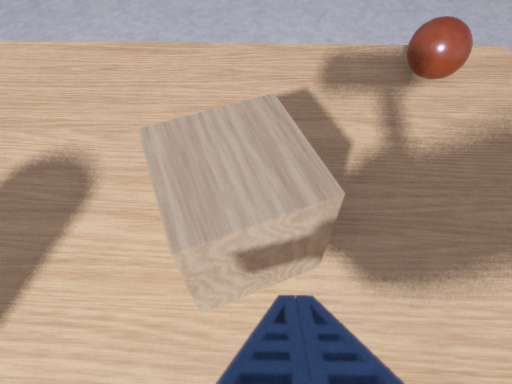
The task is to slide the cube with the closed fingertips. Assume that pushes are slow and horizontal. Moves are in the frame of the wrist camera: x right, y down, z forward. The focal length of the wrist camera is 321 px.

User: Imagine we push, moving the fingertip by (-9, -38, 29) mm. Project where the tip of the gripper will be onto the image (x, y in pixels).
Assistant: (262, 183)

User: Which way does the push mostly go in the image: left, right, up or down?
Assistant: up

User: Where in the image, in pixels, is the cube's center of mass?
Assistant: (237, 204)

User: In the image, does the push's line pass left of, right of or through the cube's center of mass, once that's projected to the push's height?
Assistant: Right of it

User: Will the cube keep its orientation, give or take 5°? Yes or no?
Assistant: No

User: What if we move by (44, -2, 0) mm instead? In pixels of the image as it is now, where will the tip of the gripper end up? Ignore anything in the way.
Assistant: (439, 300)

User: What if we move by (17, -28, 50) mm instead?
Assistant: (319, 206)

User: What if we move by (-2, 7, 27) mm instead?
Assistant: (282, 300)

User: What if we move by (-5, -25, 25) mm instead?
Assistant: (273, 218)
